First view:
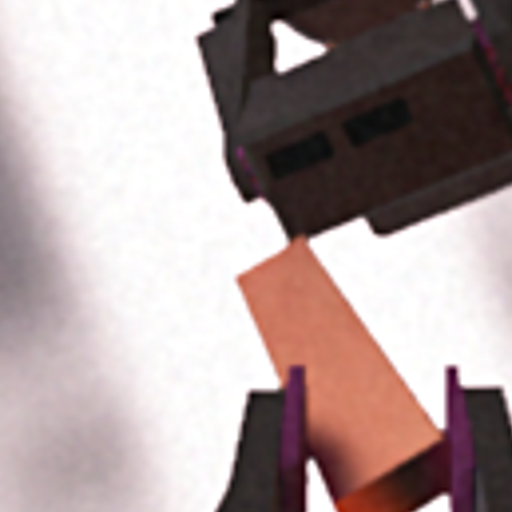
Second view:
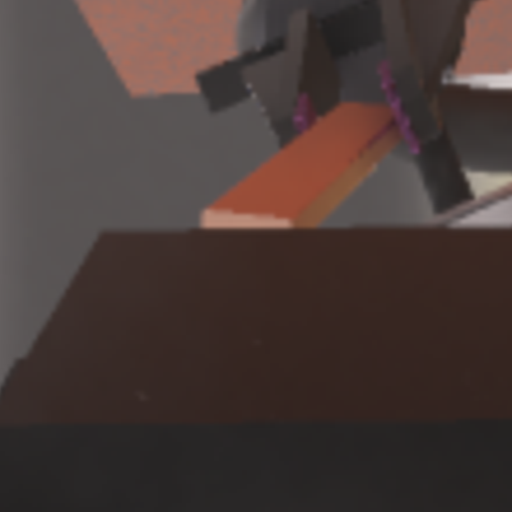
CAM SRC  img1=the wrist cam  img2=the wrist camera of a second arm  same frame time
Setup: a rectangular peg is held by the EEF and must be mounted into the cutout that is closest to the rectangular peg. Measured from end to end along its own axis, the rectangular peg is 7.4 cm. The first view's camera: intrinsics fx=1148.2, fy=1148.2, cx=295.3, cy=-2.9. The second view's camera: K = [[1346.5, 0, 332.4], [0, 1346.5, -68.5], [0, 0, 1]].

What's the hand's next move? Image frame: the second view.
Tilt the rectangular peg's rear end 15° left and 4° away from the camera, pivoting on its tip. Twist it 2° clockwise, as seen from its rear end. Shift the rectangular peg 1.7 mm right. Then push it straight in.

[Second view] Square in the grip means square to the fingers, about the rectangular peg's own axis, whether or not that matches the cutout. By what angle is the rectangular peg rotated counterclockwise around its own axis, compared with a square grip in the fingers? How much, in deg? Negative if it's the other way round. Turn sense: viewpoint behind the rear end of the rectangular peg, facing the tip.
25
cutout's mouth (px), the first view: x=299, y=155
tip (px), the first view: x=276, y=270
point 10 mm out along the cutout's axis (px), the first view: x=296, y=172
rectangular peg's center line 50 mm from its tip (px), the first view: x=347, y=397
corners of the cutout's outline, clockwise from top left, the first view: x=262, y=155, x=323, y=129, x=336, y=155, x=274, y=181
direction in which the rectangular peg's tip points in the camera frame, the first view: [-0.19, -0.08, 0.98]
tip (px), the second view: x=245, y=233
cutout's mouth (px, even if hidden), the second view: x=217, y=398
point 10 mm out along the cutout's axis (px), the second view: x=226, y=360
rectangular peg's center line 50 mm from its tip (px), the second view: x=340, y=148
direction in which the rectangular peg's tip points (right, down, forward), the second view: [-0.29, 0.10, -0.95]
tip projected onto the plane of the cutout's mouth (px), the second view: x=202, y=394
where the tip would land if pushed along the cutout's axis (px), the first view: x=293, y=160

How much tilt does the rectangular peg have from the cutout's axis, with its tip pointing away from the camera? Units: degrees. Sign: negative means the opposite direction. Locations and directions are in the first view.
8

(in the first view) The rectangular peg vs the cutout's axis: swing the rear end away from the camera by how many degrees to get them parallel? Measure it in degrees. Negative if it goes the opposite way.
8

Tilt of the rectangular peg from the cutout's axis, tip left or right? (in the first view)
left

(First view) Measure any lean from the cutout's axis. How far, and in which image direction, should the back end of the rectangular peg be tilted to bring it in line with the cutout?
13° to the left
